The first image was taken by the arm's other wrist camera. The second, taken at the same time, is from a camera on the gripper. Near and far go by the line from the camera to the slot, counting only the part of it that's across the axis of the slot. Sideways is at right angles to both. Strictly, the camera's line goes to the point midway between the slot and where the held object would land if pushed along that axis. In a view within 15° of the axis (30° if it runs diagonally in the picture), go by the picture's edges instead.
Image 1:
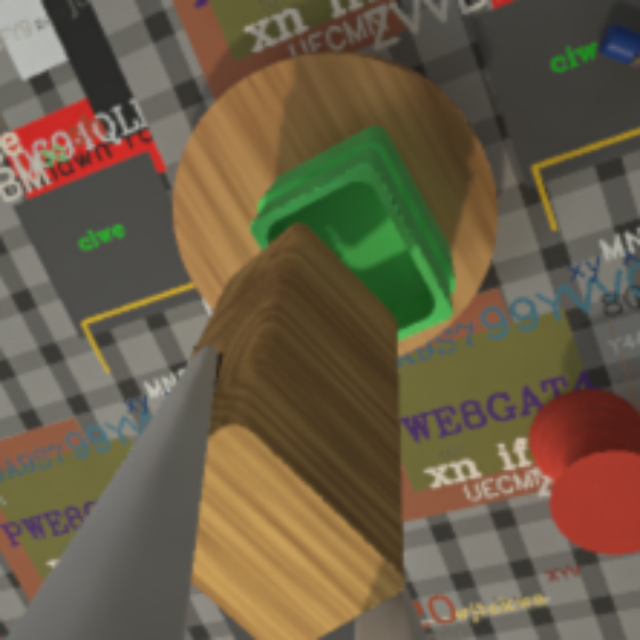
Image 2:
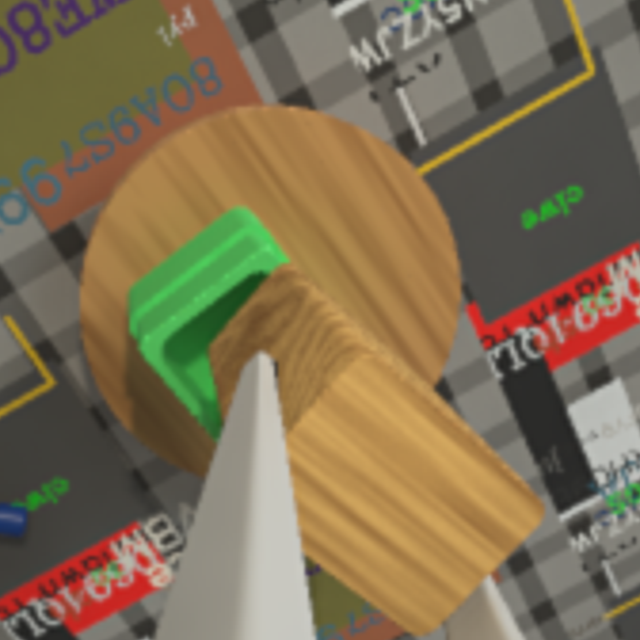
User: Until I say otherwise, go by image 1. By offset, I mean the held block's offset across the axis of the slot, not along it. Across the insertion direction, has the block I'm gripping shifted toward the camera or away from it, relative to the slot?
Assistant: It has shifted away from the camera.
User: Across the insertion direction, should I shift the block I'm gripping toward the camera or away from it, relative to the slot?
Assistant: I should shift it toward the camera.
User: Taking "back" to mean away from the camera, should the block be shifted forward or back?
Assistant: forward
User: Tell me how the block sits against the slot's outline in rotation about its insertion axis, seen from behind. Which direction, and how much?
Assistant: Counterclockwise, 12 degrees
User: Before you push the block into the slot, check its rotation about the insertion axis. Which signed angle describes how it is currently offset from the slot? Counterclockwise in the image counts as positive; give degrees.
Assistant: +12°
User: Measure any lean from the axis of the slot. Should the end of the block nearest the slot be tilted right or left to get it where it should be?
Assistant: right
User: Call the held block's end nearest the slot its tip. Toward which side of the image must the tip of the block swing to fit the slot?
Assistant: Right
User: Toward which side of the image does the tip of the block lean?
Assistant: Left
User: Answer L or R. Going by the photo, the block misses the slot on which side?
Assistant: L
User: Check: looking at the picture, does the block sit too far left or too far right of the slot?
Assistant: Too far left
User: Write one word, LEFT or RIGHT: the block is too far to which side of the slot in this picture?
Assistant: LEFT
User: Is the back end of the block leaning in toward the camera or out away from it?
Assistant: away
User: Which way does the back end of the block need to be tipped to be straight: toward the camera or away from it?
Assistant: The back end needs to be tipped toward the camera.
